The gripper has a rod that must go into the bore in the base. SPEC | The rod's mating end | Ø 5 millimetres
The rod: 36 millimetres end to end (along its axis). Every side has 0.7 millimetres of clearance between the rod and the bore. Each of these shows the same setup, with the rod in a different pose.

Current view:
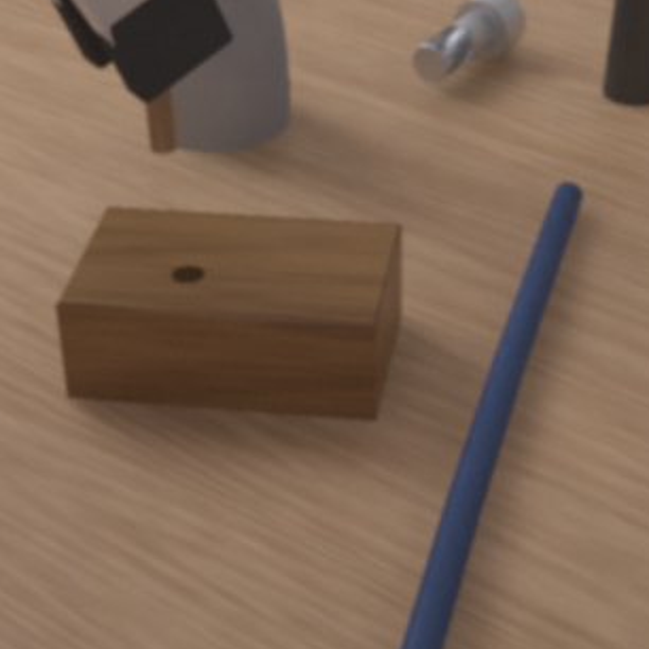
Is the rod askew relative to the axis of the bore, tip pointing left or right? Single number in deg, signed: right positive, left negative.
2
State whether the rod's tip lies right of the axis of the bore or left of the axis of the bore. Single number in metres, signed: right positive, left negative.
-0.0024
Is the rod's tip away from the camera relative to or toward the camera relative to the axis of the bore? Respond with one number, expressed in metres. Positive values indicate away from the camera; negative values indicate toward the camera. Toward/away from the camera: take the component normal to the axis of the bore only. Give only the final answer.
0.0020

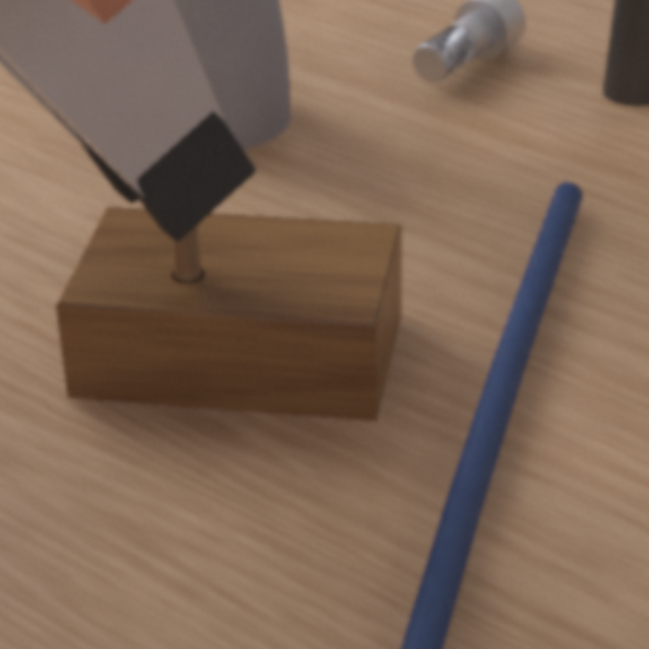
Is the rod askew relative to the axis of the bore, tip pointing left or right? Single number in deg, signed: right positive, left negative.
0
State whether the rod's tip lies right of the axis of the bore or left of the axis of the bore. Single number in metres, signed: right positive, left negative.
0.0000
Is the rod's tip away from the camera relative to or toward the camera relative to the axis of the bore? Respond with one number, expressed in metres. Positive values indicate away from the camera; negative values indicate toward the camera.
0.0000

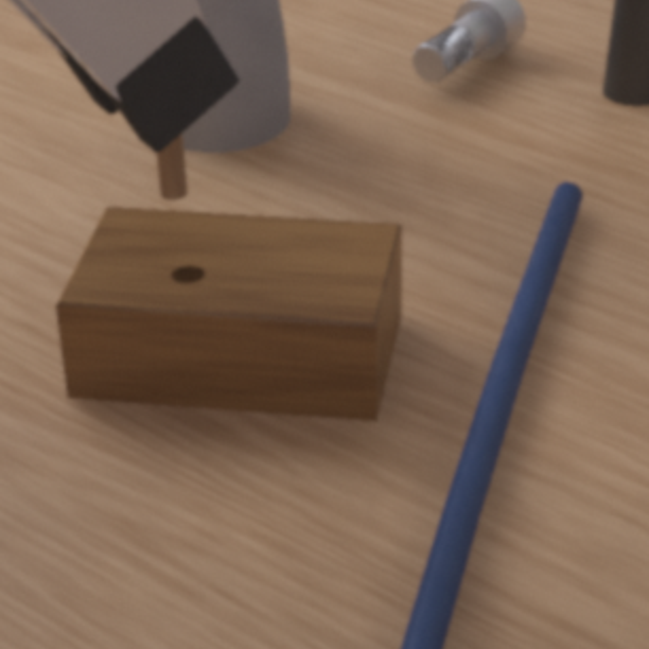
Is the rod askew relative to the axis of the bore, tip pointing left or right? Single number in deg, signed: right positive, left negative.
1
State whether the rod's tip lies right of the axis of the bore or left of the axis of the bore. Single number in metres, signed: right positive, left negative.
-0.0014
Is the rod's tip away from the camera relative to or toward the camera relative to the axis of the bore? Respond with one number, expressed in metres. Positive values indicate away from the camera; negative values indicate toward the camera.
-0.0012
